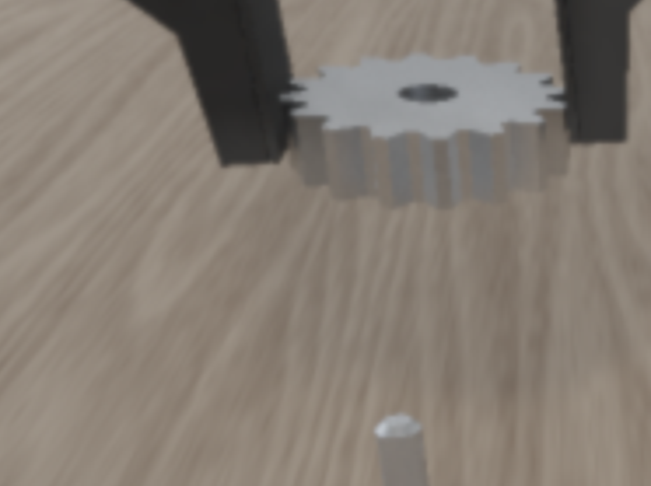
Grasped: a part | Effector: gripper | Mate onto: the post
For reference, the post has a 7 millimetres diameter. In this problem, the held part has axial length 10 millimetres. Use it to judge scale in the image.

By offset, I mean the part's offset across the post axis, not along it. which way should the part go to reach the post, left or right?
left
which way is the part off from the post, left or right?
right
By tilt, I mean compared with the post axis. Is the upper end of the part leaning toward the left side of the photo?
No
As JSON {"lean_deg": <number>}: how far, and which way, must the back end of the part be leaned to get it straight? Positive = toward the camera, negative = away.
{"lean_deg": -5.4}
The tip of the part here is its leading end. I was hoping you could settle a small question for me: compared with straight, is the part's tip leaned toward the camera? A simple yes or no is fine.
No
